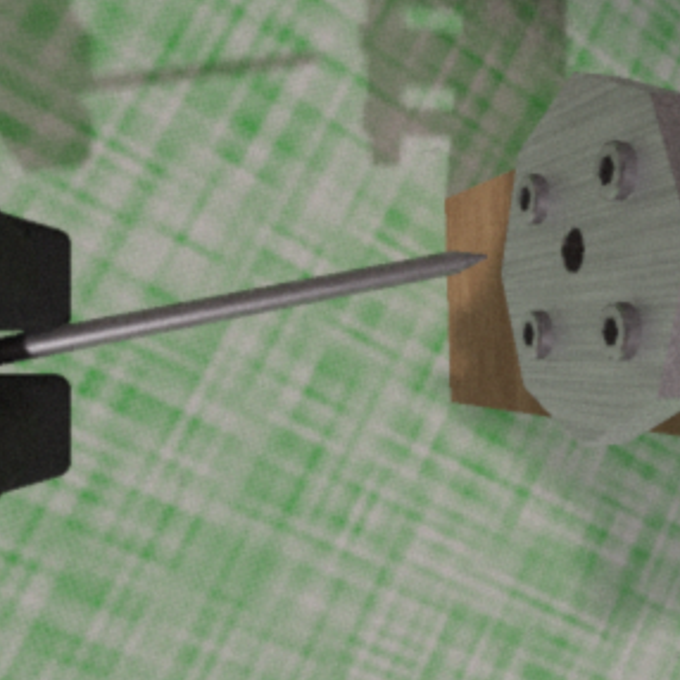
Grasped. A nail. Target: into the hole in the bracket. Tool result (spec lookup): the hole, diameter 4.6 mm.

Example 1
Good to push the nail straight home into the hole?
No. Tilt the nail's tail end 10.8° toward the top of the picture, pivoting on its tip. Move the nail 3 mm to the near side. Then guide it straight in.
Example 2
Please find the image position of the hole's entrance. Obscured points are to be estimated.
(572, 250)
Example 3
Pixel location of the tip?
(487, 256)
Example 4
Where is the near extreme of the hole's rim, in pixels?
(583, 250)
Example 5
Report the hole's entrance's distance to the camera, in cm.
9.6 cm
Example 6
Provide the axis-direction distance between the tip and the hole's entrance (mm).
9 mm
